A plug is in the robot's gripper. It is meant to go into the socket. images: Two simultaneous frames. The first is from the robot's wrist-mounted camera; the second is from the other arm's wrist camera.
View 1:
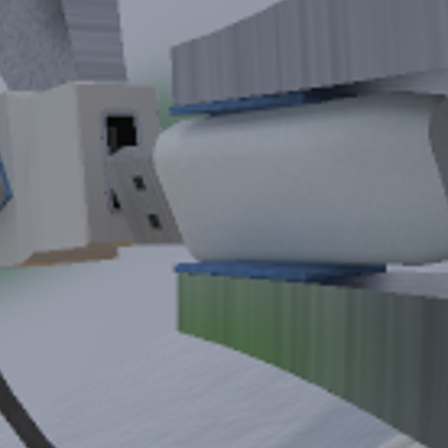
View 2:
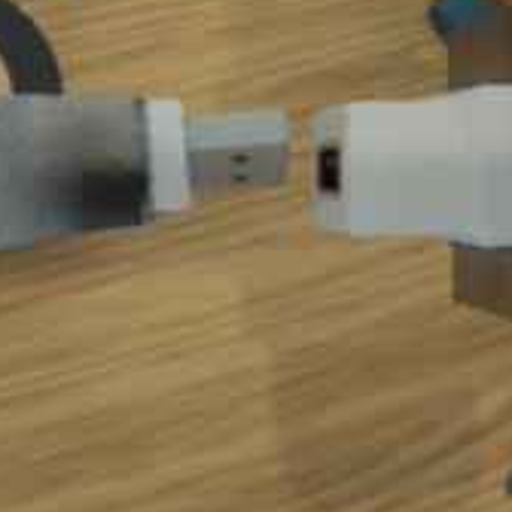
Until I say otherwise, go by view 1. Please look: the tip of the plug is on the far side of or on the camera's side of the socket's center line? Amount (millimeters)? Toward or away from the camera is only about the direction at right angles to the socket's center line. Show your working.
View 1: tip at [130, 196], socket at [124, 161]
View 2: tip at [286, 148], socket at [328, 169]
Let g be the gap along the axis, d the offset away from view 1's camera, and s the offset downward in view 1
s ≈ 4.5 mm
In view 1 it looks -0.2 mm out along the axis: 0.6 g + 0.8 d - 0.02 s = -0.2
In view 2 it looks 5.1 mm out along the axis: 0.98 g - 0.03 d + 0.19 s = 5.1
Solving: g = 4.2 mm, d = -3.3 mm
Answer: camera's side, 3.3 mm
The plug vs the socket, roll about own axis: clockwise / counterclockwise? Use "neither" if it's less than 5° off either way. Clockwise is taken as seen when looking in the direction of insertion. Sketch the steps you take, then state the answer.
Across its tip, its midline runs from [112, 153] to [147, 237]
Matched to the socket, that would run from [128, 149] to [131, 243]
So it's rolled about 26° counterclockwise
Answer: counterclockwise
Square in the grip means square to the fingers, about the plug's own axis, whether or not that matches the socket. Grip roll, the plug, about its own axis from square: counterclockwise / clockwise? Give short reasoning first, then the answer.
Across its tip, its midline runs from [112, 153] to [147, 237]
Square in the fingers, that would run from [128, 149] to [131, 243]
So it's rolled about 26° counterclockwise
Answer: counterclockwise
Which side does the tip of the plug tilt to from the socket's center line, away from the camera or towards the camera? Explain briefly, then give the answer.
If it were straight, the plug would be seen about 37° from end-on
It's seen about 39° from end-on
Its tail end leans 39 - 37 = 2° away from the camera, so its tip points towards the camera
Answer: towards
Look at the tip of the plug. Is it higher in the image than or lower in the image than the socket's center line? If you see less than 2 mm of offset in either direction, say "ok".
lower
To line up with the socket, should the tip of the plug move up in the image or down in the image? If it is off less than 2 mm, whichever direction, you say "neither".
up
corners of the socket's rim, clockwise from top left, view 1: [104, 115], [134, 115], [142, 208], [113, 209]
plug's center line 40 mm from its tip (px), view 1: [374, 181]
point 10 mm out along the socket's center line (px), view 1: [170, 150]
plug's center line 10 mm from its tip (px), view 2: [203, 154]
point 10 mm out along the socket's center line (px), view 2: [243, 171]
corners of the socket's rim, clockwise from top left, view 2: [318, 149], [339, 146], [340, 191], [319, 190]
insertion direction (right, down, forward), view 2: [1.00, -0.02, -0.04]
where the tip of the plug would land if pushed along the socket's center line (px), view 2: [320, 148]
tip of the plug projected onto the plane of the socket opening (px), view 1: [111, 199]
